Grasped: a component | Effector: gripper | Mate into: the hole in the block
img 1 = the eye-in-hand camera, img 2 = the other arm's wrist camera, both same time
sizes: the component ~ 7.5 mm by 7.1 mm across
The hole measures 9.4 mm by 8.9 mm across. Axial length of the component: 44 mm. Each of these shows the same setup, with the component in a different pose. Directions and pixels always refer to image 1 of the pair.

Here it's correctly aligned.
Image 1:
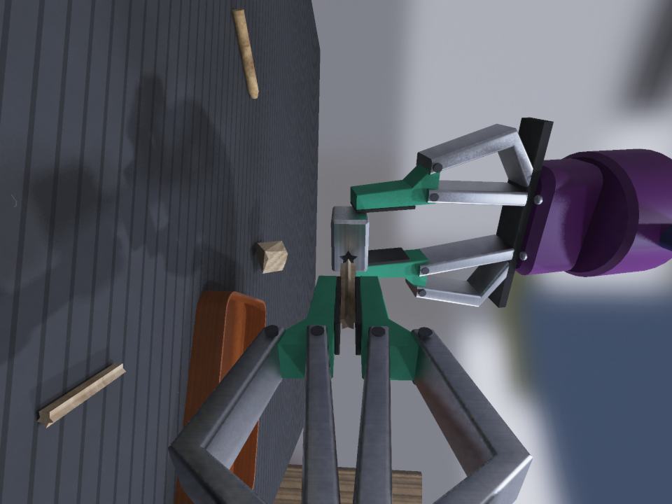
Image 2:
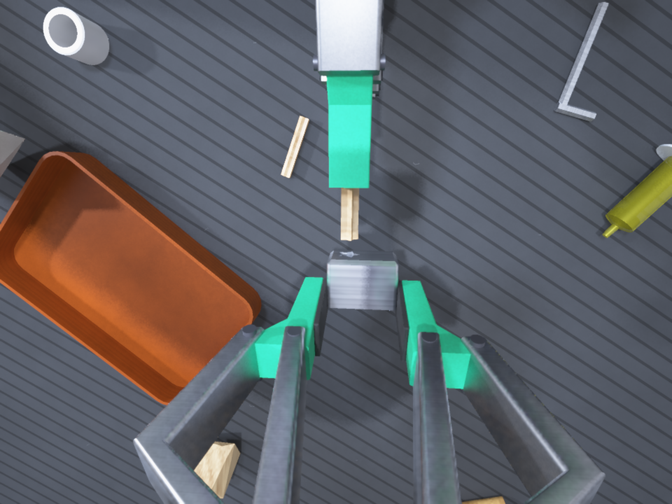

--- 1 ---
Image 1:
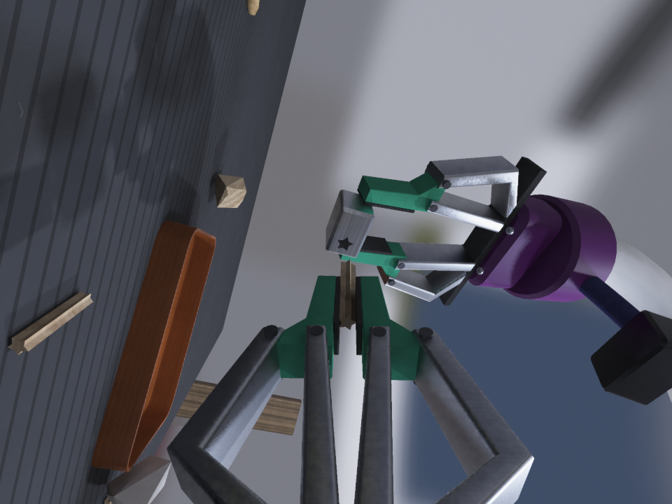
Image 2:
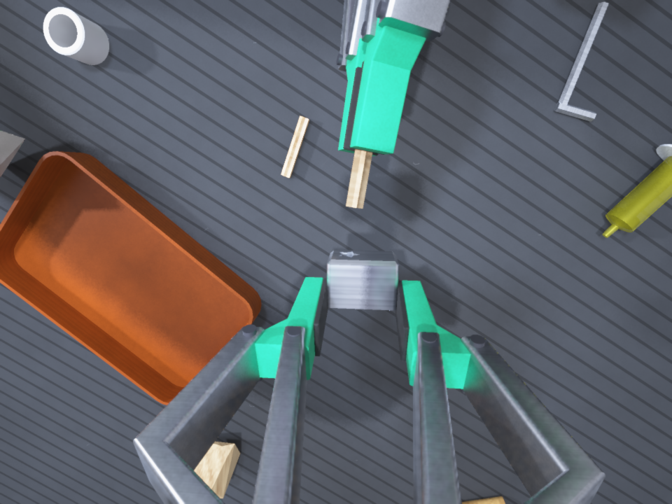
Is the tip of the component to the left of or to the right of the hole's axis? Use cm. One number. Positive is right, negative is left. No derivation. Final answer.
+0.09
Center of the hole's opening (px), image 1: (344, 244)
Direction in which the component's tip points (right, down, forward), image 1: [0.03, -0.46, 0.89]
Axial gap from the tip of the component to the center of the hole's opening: 2.04 cm

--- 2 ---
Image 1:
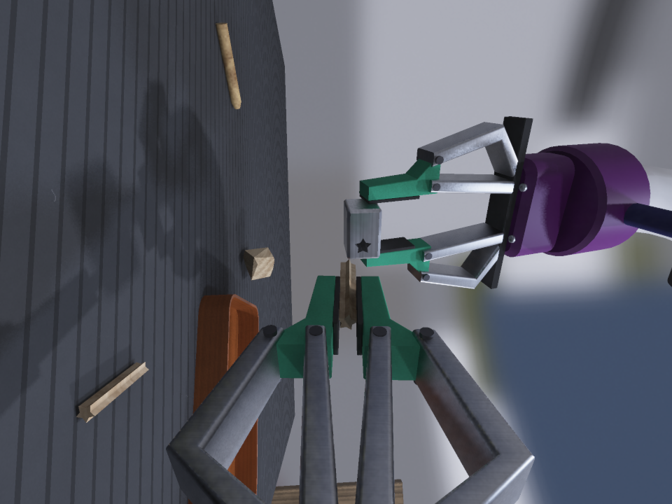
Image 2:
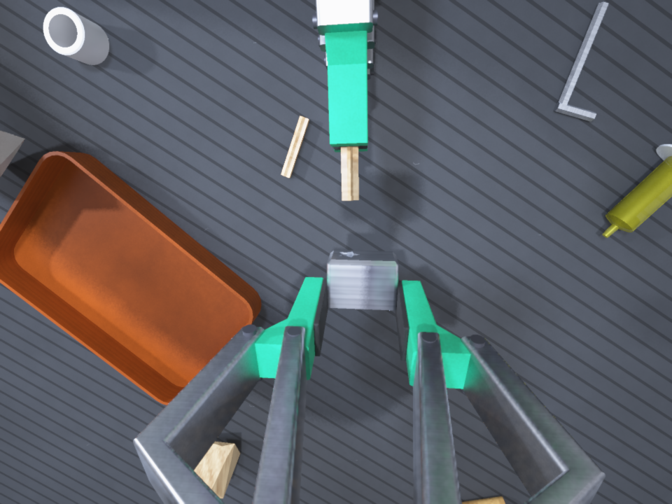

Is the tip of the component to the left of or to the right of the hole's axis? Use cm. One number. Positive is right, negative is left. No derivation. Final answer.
-1.04
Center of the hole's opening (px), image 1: (362, 246)
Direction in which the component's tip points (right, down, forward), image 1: [0.03, -0.46, 0.89]
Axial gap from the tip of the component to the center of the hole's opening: 2.19 cm

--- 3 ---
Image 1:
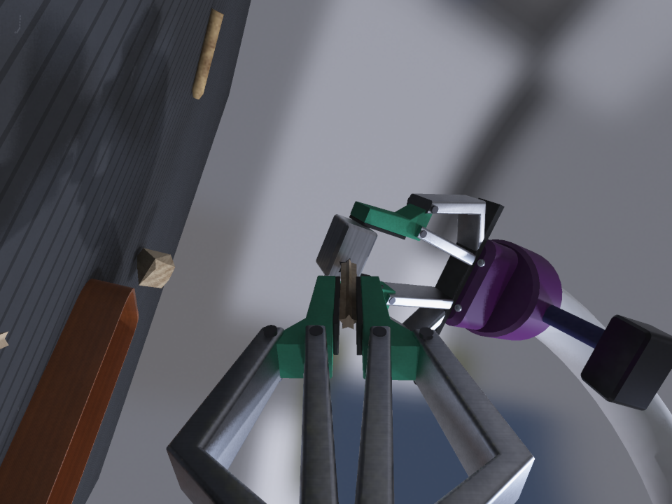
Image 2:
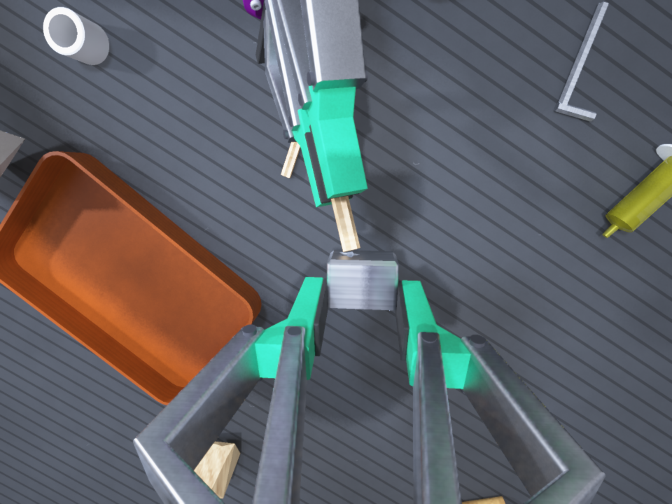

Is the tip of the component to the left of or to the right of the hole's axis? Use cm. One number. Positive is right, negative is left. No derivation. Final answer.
+0.06
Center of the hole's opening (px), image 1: (346, 266)
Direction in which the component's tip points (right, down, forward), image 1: [0.03, -0.46, 0.89]
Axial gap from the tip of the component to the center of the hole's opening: 0.21 cm

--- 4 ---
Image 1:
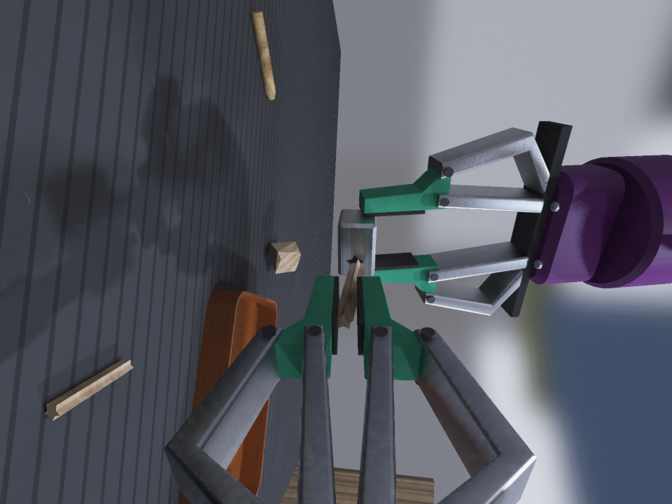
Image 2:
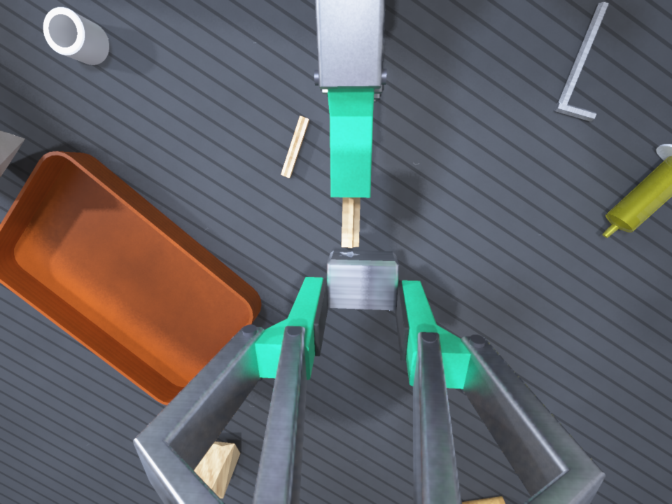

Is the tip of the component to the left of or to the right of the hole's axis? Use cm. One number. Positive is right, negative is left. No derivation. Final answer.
+0.17
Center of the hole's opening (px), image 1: (354, 263)
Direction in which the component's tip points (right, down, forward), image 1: [0.18, -0.45, 0.88]
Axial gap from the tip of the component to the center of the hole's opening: 0.40 cm

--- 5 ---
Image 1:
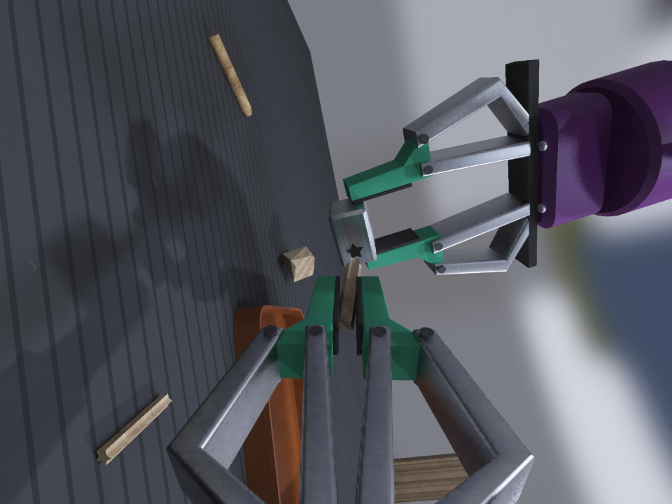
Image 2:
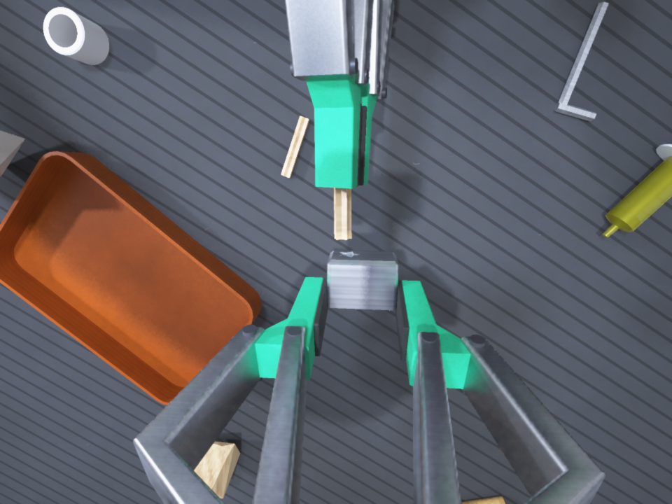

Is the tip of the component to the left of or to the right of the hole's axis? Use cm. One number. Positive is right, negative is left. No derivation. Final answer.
-0.03
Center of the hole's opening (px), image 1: (354, 251)
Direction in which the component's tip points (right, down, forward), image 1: [0.13, -0.52, 0.84]
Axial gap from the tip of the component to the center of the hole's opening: 0.66 cm
